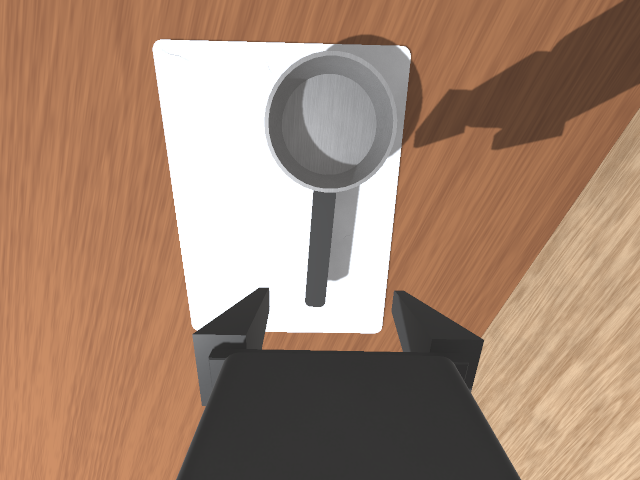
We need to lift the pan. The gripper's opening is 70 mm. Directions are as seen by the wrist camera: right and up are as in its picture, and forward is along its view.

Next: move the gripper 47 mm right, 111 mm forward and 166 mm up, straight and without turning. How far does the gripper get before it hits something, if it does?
All the way

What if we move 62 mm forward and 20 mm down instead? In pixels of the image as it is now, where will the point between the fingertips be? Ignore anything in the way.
[328, 309]

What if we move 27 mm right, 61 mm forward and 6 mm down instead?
[364, 291]

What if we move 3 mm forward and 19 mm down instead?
[331, 331]

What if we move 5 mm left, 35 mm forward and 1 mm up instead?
[322, 287]
